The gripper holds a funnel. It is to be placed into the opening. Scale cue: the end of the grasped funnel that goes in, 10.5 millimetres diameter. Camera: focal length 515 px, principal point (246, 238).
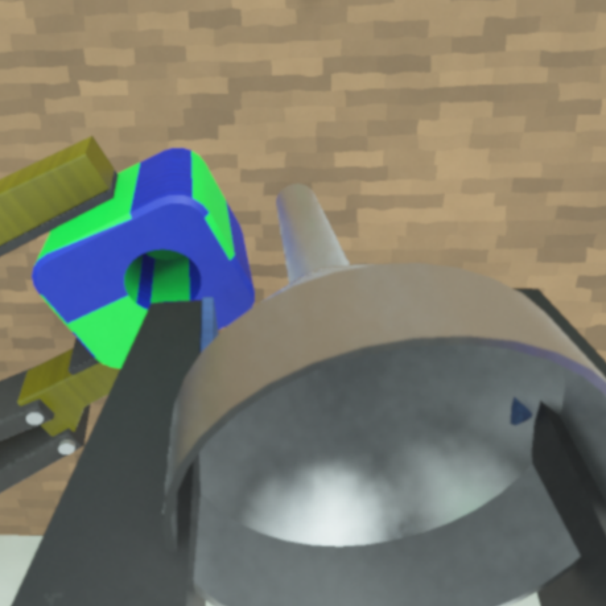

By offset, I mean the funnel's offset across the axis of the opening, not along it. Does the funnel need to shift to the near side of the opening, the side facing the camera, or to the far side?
far

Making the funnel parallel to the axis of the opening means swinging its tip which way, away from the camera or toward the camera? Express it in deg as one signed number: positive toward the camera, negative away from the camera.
1
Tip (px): (295, 202)
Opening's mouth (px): (163, 282)
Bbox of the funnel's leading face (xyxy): [275, 183, 315, 220]
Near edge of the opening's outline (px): (155, 249)
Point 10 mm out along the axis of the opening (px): (161, 308)
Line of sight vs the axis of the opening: 34°
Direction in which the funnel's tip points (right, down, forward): [-0.05, -0.48, 0.88]
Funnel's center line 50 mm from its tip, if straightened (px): (369, 373)
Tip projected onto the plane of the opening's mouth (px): (293, 197)
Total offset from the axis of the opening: 3.53 cm
